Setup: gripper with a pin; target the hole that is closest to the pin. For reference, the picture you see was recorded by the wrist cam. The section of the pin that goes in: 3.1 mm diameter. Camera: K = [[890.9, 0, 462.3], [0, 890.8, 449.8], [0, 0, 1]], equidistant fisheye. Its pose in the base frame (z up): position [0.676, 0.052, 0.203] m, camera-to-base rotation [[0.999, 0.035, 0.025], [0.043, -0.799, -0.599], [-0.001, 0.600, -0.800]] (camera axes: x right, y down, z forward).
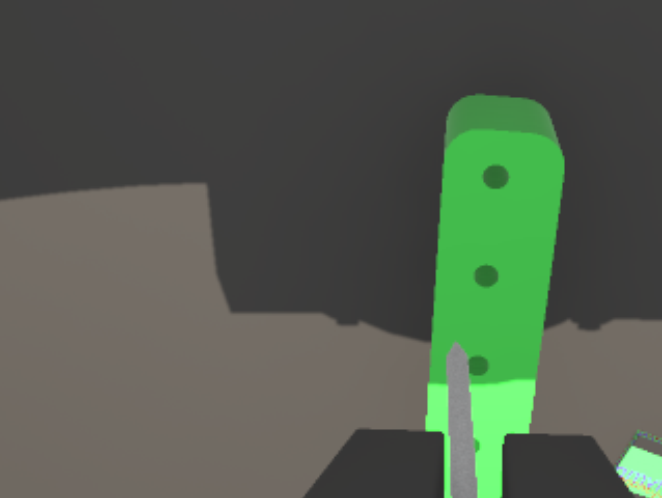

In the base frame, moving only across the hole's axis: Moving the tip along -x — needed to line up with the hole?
no
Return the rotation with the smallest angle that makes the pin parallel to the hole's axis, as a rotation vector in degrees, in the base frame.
[1, -2, 0]
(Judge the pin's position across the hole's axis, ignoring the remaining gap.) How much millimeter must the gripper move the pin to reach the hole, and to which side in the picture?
4.9 mm to the right
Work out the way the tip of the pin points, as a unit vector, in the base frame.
[-0.03, -0.02, -1.00]
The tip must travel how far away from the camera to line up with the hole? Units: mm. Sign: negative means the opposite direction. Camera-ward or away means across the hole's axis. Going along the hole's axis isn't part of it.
+0.2
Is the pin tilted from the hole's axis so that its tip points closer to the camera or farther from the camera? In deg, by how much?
1 degree farther
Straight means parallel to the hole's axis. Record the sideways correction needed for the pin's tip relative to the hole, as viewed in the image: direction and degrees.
Right, 2°
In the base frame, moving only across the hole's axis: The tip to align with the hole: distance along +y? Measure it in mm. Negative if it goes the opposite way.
+0.1
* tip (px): (456,343)
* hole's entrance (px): (486,276)
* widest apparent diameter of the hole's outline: 25 px
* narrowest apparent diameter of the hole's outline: 22 px
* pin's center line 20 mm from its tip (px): (460,419)
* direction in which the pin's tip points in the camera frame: [-0.03, -0.58, 0.81]
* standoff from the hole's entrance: 22.9 mm
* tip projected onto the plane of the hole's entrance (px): (457,275)
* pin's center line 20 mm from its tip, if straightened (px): (455,421)
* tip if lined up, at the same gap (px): (489,343)
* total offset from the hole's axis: 4.9 mm
